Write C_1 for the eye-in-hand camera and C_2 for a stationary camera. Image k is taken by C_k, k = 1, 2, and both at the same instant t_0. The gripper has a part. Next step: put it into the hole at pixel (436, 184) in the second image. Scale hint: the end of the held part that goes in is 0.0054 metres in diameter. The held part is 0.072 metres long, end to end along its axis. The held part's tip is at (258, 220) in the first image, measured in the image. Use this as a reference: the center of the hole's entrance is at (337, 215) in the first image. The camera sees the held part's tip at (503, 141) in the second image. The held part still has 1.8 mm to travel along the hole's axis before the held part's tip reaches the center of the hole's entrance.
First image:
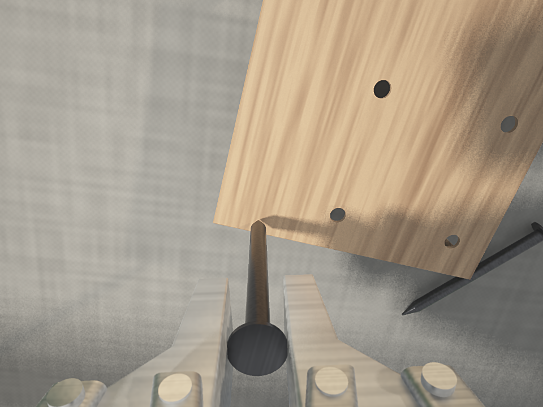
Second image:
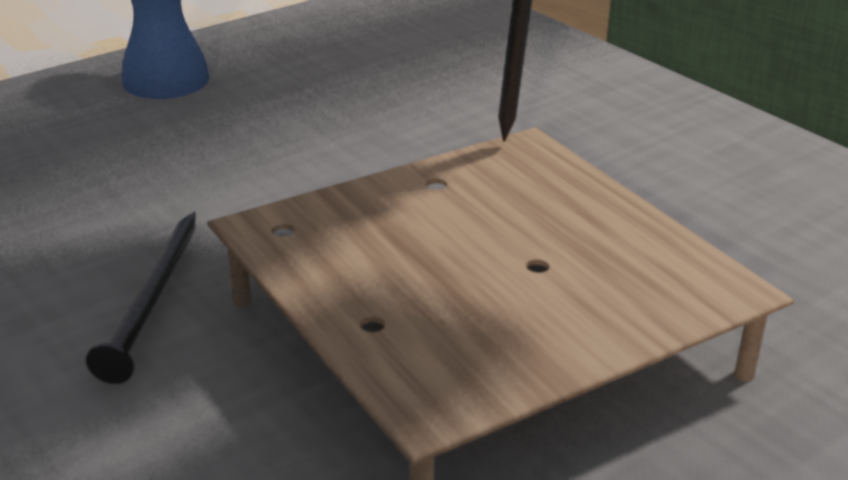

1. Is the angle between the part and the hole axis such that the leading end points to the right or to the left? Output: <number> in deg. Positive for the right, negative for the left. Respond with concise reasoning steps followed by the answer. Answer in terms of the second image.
Leading end at (503, 141)
30 mm back along its center line: (516, 48)
If it were straight, that would be at (509, 45)
The difference has a component of 6.8 px to the right
At about 3.63 px/mm, that's 6.8 / 3.63 = 1.9 mm
Its rear end leans asin(1.9 / 30) = 4° that way, so its leading end points to the left
So: -4
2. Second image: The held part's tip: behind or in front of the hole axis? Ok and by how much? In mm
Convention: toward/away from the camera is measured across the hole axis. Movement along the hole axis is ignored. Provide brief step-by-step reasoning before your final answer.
The second image: leading end at (503, 141), hole at (436, 184)
The first image: leading end at (258, 220), hole at (337, 215)
Let g be the gap along the axis, d the offset away from the second image's camera, and s the offset to the right in the second image
s ≈ 18.5 mm
In the second image it looks 12.8 mm out along the axis: 0.87 g + 0.5 d - 0.02 s = 12.8
In the first image it looks -27.1 mm across the axis (right is positive): -0.97 d - 0.26 s = -27.1
Solving: g = 1.9 mm, d = 23.0 mm
So: behind, 23.0 mm
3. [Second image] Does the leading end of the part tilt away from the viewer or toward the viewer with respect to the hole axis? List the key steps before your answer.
Leading end at (503, 141)
30 mm back along its center line: (516, 48)
If it were straight, that would be at (509, 45)
The difference has a component of 2.3 px toward the viewer
At about 1.45 px/mm, that's 2.3 / 1.45 = 1.6 mm
Its rear end leans asin(1.6 / 30) = 3° that way, so its leading end points away from the viewer
So: away
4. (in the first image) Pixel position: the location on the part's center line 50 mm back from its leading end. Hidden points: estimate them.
(257, 291)
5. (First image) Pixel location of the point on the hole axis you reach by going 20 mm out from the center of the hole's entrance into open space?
(349, 240)
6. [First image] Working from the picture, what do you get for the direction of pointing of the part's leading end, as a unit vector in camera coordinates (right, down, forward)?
[-0.03, -0.30, 0.95]
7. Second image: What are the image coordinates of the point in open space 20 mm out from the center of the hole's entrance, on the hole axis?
(438, 119)
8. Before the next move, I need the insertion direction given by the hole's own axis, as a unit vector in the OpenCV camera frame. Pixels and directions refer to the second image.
[-0.01, 0.84, 0.54]
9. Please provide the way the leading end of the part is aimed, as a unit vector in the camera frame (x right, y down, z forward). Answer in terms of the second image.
[-0.07, 0.81, 0.59]
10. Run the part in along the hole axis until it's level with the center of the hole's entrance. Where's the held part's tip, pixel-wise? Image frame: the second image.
(503, 147)
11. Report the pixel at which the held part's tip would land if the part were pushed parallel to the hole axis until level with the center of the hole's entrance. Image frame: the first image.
(258, 218)
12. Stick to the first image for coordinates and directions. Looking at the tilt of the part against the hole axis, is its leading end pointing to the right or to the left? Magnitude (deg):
left, 1°
